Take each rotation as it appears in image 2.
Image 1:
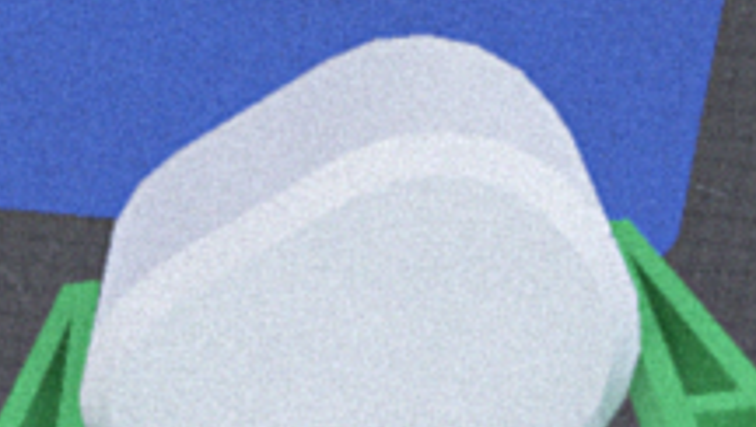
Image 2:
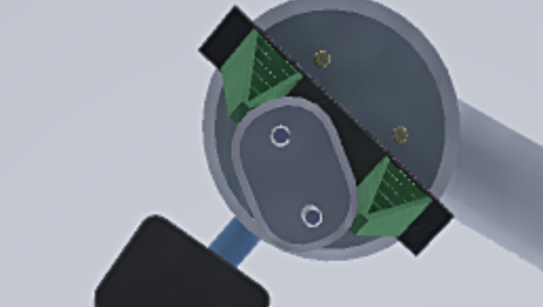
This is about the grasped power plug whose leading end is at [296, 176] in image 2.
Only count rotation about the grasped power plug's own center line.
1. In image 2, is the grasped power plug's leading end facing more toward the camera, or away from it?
toward

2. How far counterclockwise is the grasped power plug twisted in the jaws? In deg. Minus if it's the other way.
-26
